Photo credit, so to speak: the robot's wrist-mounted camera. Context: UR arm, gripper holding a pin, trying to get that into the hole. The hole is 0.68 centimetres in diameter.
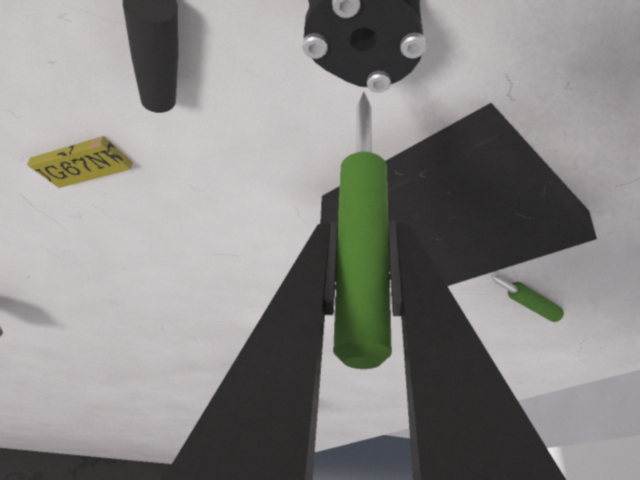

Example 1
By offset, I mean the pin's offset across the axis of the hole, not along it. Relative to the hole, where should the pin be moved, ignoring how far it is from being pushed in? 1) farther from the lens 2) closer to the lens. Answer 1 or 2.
2

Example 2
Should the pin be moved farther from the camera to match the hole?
No

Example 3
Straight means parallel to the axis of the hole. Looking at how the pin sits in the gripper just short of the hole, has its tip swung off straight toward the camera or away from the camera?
Its tip has swung 2° away from the camera.

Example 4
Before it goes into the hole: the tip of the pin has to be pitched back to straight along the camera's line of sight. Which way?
Toward the lens
